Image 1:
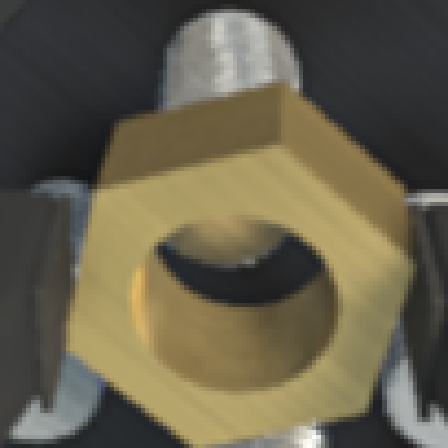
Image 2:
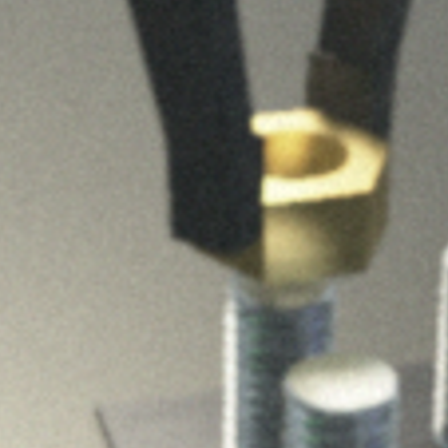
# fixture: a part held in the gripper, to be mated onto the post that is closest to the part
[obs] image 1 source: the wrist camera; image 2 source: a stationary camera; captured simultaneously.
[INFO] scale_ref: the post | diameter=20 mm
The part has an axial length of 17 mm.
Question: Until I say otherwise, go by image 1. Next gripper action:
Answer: Tilt the part's tail end 2° to the right, pivoting on its leading end. Shift the part 2.4 mm to the left. Then push it straight on.
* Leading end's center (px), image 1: (243, 228)
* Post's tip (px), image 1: (223, 196)
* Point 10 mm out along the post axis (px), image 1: (221, 235)
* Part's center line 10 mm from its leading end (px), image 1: (238, 272)
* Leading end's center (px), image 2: (291, 238)
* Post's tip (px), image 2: (283, 281)
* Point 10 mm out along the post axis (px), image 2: (284, 232)
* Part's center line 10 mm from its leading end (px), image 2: (292, 189)
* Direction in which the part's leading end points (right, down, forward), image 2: [-0.06, 0.89, 0.46]
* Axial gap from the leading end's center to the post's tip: 7.9 mm
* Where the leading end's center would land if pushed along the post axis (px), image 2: (290, 276)
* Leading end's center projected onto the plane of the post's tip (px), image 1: (243, 197)
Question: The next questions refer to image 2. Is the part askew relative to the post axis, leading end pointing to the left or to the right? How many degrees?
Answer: Right, 1°
